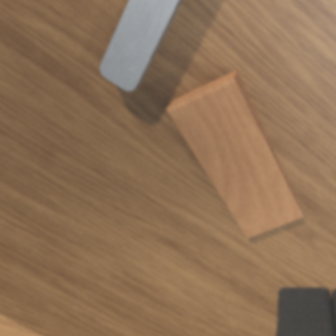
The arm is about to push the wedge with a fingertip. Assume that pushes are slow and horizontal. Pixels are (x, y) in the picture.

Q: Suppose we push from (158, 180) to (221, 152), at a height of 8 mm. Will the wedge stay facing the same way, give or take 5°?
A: Yes.
